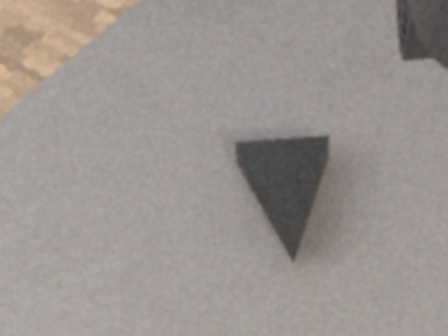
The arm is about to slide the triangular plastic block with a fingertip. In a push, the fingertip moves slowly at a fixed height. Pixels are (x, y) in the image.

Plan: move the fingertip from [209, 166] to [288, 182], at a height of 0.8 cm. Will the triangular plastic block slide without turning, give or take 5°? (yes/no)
no
